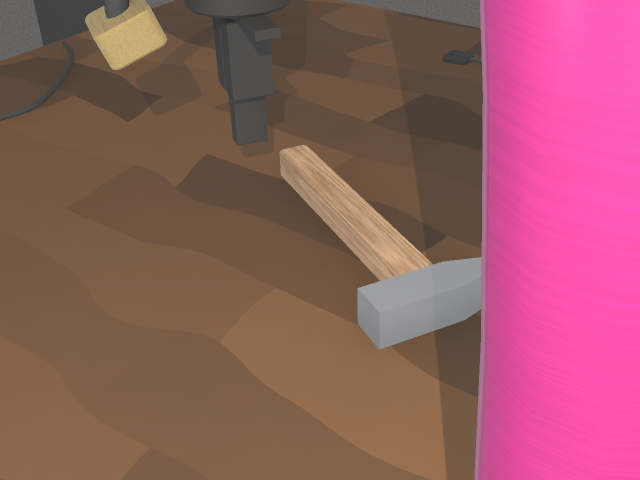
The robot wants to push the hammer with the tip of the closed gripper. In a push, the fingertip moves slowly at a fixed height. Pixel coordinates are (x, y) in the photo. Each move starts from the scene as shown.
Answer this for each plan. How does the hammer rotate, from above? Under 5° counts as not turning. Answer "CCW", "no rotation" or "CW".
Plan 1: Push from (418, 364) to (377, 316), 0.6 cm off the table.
CW
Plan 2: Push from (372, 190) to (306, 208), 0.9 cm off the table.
CCW
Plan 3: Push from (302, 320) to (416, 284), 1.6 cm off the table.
no rotation
